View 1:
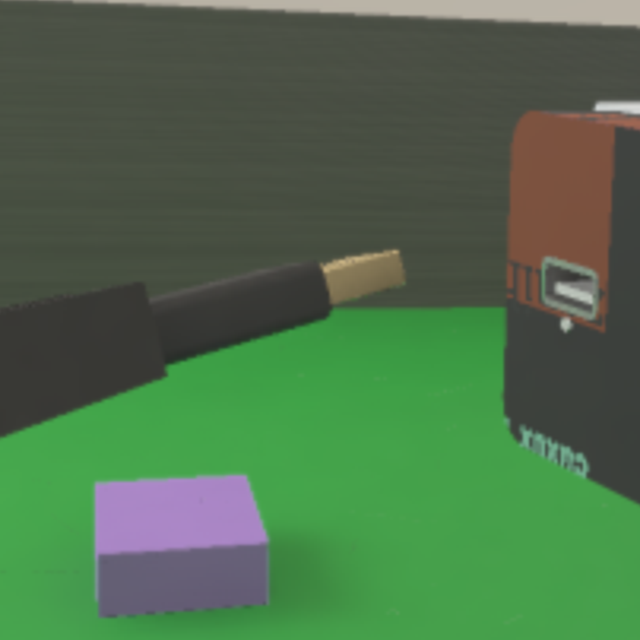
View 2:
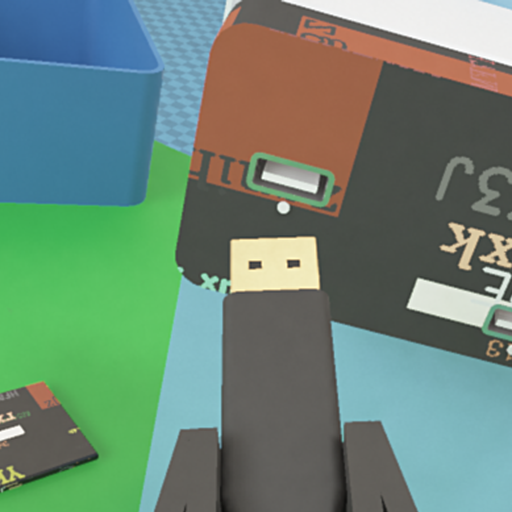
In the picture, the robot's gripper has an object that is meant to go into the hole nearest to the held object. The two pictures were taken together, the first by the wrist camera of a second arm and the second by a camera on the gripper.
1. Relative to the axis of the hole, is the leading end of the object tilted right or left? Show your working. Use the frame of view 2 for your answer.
Leading end at (273, 249)
30 mm back along its center line: (280, 410)
If it were straight, that would be at (240, 378)
The difference has a component of 47.6 px right
At about 8.31 px/mm, that's 47.6 / 8.31 = 5.7 mm
Its rear end leans asin(5.7 / 30) = 11° that way, so its leading end points left
So: left

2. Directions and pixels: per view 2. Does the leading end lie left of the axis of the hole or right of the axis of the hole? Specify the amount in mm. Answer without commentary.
right, 0.3 mm

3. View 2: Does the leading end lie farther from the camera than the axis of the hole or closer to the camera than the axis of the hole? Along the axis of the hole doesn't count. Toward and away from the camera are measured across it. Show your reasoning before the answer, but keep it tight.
View 2: leading end at (273, 249), hole at (290, 179)
View 1: leading end at (376, 270), hole at (569, 287)
Let g be the gap along the axis, d the offset away from view 2's camera, and s the offset to the right in view 2
s ≈ 0.3 mm
In view 2 it looks 10.1 mm out along the axis: 0.46 g + 0.89 d = 10.1
In view 1 it looks 24.8 mm out along the axis: 0.84 g + 0.12 d - 0.52 s = 24.8
Solving: g = 30.3 mm, d = -4.3 mm
So: closer

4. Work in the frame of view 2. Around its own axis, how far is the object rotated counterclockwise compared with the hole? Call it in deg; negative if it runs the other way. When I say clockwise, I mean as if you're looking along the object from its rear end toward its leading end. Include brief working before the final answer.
Across its leading end, its midline runs from (231, 251) to (315, 248)
Matched to the hole, that would run from (232, 243) to (314, 255)
So it's rolled about 13° counterclockwise
So: 13

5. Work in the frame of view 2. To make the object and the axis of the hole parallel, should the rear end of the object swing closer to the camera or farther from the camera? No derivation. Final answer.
closer
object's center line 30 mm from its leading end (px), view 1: (170, 327)
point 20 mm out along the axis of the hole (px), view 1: (443, 297)
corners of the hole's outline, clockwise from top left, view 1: (546, 262), (594, 277), (592, 313), (544, 297)
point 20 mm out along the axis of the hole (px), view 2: (274, 238)
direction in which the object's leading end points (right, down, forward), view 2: [-0.06, -0.75, 0.66]
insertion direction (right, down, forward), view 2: [0.10, -0.62, 0.78]
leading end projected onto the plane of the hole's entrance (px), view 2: (297, 158)
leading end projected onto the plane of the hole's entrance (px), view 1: (571, 258)
